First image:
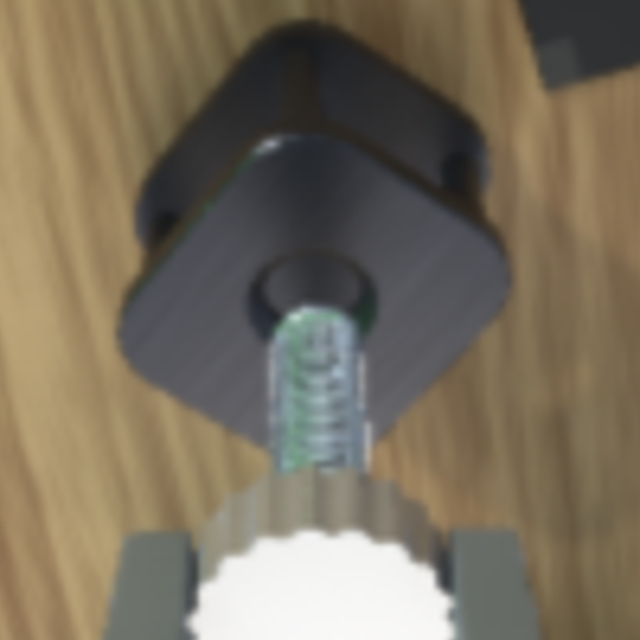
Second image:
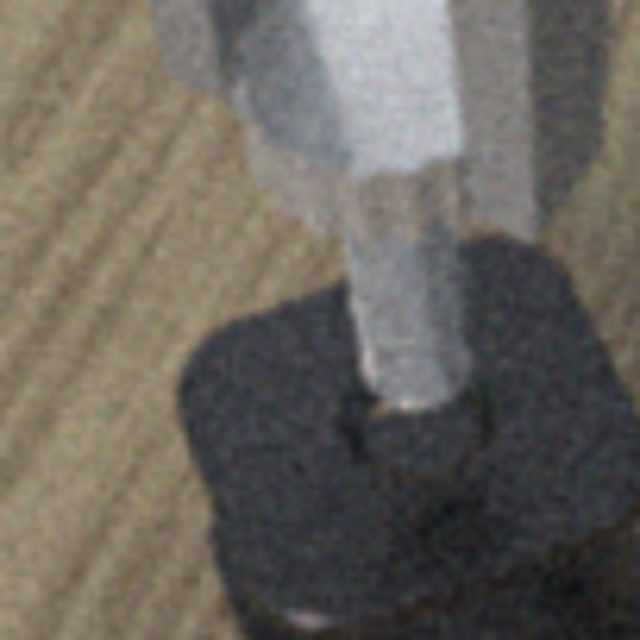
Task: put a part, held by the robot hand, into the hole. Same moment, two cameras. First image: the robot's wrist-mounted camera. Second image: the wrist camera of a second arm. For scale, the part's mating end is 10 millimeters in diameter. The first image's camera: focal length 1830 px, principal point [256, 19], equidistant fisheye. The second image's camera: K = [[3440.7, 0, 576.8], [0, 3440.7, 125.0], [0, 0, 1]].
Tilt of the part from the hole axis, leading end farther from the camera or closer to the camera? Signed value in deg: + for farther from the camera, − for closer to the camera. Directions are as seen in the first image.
0
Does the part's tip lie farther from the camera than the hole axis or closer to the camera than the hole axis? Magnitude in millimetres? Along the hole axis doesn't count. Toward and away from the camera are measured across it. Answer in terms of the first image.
closer, 0.2 mm
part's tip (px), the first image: [318, 341]
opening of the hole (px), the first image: [312, 304]
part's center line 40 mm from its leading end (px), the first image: [321, 586]
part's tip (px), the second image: [418, 367]
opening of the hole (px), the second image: [418, 412]
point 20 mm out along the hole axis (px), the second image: [401, 291]
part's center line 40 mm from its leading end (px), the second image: [382, 103]
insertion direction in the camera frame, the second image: [0.04, 0.61, 0.79]
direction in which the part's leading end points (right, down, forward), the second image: [0.04, 0.61, 0.79]
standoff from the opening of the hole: 7.7 mm
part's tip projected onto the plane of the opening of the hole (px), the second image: [424, 412]
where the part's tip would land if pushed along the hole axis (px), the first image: [317, 303]
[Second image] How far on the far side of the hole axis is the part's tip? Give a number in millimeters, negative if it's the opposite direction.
-0.2
